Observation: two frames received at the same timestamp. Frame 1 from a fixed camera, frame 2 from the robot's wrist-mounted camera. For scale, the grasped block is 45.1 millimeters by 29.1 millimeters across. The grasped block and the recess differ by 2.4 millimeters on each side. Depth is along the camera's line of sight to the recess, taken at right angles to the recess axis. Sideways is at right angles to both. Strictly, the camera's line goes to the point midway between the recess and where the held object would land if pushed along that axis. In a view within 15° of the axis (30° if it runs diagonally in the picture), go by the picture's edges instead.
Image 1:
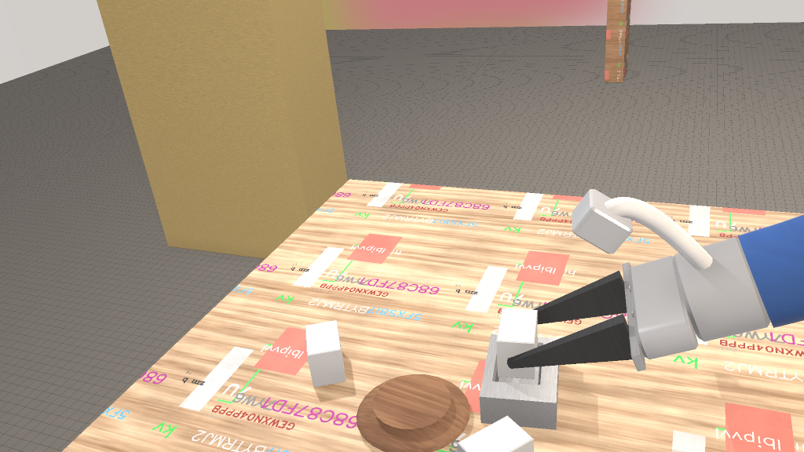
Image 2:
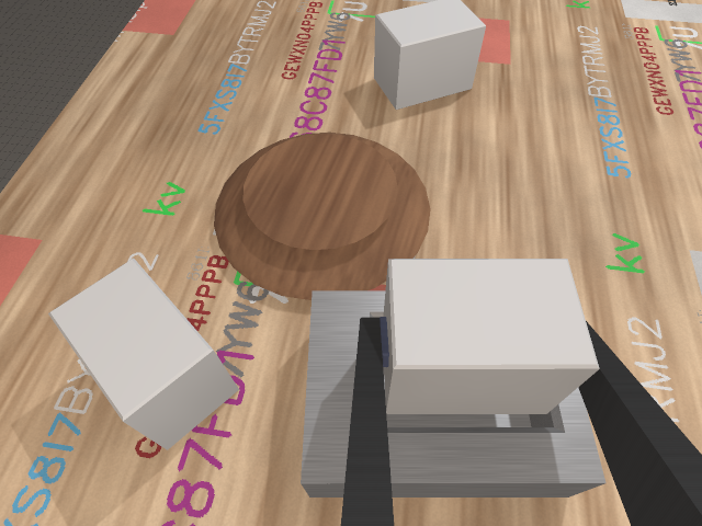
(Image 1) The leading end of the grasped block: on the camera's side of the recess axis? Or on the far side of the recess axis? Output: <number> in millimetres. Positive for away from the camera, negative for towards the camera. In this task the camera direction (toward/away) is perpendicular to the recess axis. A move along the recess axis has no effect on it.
-0.3
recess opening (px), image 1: (518, 361)
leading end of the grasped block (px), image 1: (518, 360)
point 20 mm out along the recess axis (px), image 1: (518, 342)
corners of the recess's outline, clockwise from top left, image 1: (501, 341), (541, 344), (537, 383), (494, 379)
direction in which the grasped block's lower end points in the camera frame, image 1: [0.10, 0.88, 0.46]
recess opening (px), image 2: (460, 367)
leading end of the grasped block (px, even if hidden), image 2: (459, 365)
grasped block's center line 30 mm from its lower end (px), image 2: (481, 320)
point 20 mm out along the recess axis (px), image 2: (473, 340)
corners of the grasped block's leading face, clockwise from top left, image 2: (385, 323), (524, 323), (542, 412), (388, 412)
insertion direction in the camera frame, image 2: [0.01, 0.55, 0.84]
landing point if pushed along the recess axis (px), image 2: (459, 367)
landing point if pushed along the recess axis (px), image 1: (518, 361)
